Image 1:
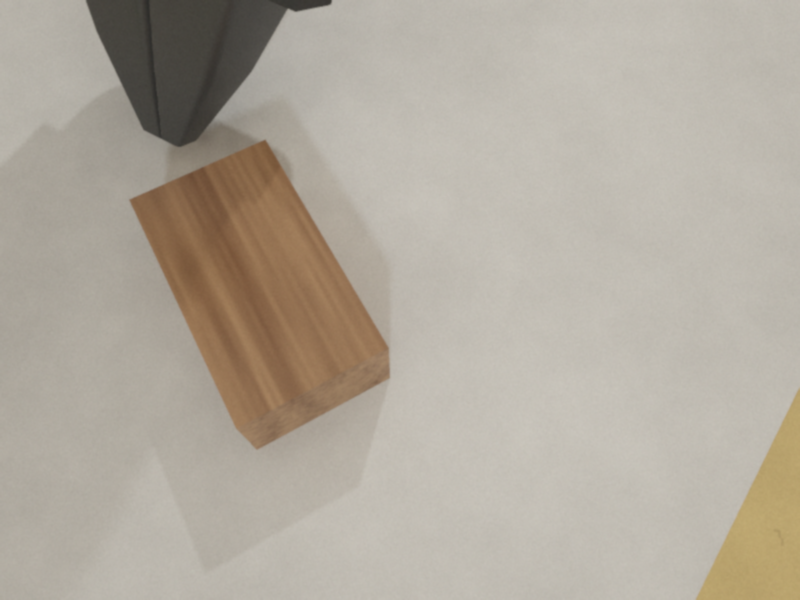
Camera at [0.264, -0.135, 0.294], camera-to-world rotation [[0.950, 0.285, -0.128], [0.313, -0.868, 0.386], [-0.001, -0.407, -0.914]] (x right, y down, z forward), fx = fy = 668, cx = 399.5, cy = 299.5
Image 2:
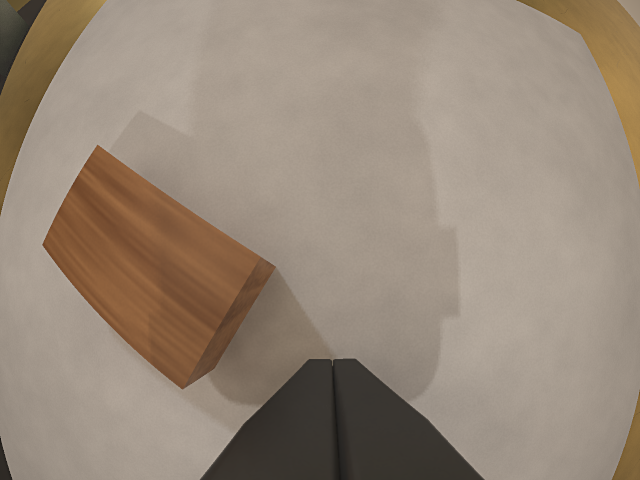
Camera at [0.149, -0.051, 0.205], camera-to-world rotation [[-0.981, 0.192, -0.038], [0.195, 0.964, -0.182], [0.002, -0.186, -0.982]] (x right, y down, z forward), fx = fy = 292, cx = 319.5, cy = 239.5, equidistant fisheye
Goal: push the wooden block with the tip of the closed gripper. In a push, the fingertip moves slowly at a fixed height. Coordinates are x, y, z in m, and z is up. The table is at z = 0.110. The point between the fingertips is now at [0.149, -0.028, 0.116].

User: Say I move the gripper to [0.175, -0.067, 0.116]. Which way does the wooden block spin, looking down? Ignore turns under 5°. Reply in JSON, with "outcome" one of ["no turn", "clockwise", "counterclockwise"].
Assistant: {"outcome": "counterclockwise"}

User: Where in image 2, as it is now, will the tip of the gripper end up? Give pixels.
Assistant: [230, 259]
